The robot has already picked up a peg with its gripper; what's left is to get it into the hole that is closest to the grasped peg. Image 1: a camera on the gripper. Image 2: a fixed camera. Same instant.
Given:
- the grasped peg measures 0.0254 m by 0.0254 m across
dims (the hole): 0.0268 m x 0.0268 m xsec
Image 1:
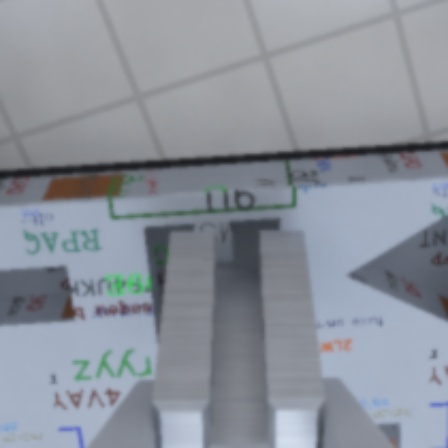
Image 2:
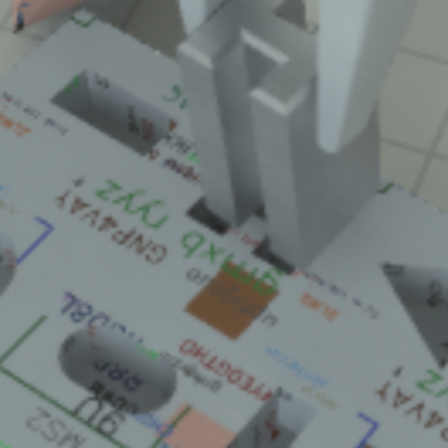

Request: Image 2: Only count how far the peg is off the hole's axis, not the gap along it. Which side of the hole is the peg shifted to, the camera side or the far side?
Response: The camera side, 1.6 mm.
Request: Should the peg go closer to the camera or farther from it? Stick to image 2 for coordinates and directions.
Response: Farther
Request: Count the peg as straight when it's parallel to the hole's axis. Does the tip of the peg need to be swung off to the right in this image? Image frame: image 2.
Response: No.
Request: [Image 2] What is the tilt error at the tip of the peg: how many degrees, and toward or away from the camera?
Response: 5° away from the camera
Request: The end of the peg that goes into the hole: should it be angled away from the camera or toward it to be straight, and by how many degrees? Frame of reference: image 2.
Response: Toward the camera, 5°
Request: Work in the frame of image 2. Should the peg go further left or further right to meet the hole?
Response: left
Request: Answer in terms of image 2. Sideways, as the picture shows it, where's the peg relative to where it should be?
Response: Too far right
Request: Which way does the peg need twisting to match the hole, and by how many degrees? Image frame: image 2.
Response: Counterclockwise, 3°
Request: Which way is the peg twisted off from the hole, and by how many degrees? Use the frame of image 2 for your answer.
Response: Clockwise, 3°
